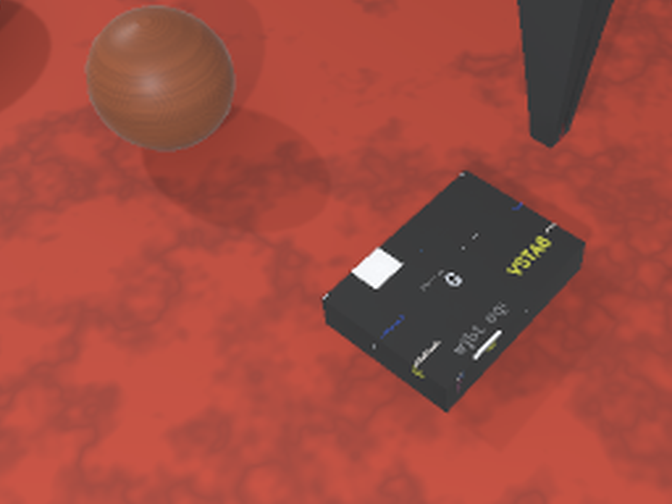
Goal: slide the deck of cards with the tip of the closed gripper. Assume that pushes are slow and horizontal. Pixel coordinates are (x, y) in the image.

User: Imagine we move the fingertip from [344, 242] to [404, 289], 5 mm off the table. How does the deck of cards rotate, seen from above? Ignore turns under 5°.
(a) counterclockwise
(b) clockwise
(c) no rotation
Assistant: a
